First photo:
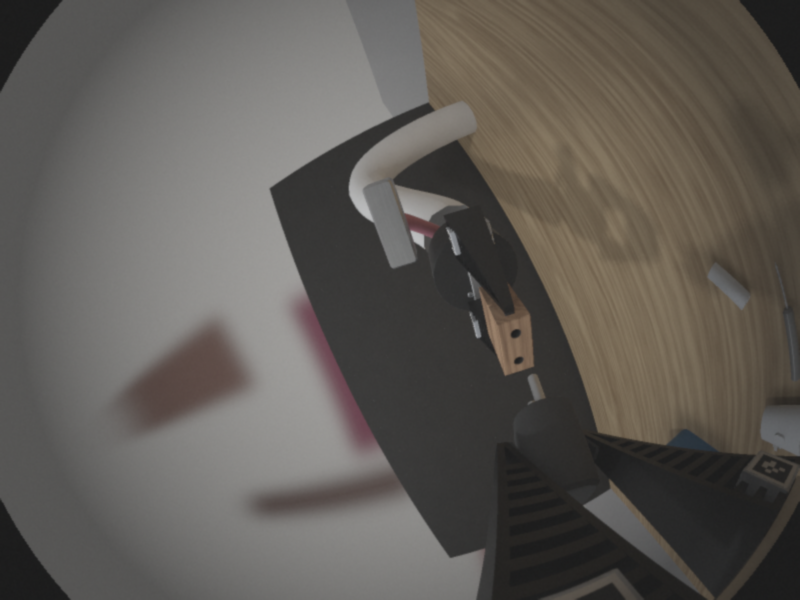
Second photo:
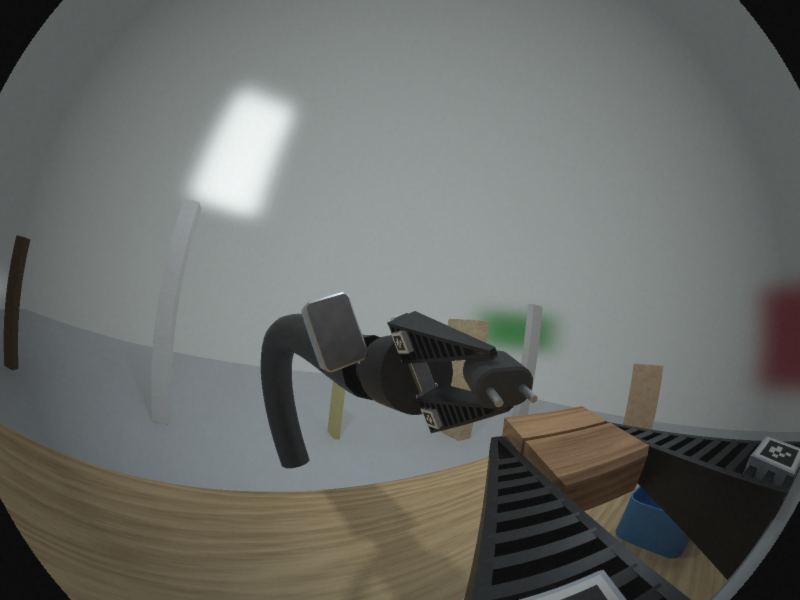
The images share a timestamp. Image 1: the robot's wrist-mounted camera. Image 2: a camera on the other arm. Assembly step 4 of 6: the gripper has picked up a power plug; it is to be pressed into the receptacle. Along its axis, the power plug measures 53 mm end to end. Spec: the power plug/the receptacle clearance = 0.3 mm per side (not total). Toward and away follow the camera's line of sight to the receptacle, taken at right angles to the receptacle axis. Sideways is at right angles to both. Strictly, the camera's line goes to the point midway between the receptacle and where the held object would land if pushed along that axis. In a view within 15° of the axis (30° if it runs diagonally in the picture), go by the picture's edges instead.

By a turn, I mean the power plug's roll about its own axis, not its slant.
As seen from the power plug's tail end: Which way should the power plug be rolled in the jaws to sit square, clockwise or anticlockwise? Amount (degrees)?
20° clockwise
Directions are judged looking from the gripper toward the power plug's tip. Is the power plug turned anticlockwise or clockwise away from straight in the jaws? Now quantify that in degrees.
20° anticlockwise
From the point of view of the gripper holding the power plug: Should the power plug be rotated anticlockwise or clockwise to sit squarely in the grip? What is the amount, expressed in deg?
20° clockwise
